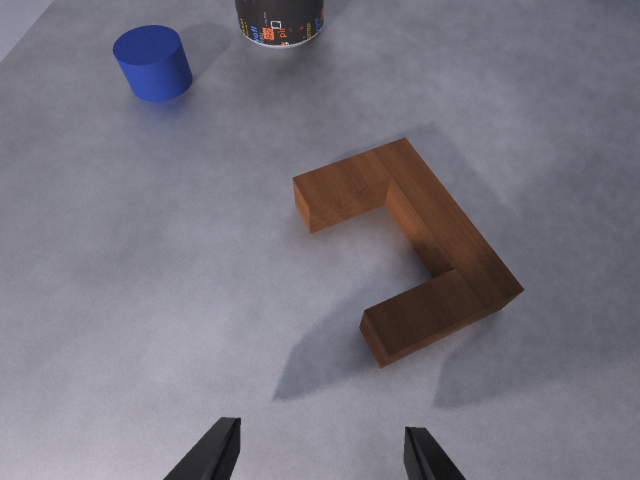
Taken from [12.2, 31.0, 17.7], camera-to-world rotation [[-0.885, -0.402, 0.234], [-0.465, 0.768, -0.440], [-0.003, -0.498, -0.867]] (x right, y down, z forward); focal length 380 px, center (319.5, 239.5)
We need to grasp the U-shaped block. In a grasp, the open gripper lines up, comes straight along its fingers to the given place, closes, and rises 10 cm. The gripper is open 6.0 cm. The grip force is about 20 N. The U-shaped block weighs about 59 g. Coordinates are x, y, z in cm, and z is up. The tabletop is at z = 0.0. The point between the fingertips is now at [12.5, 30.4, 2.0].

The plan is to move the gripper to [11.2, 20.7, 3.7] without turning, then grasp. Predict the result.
The fingers miss it, and close on air.
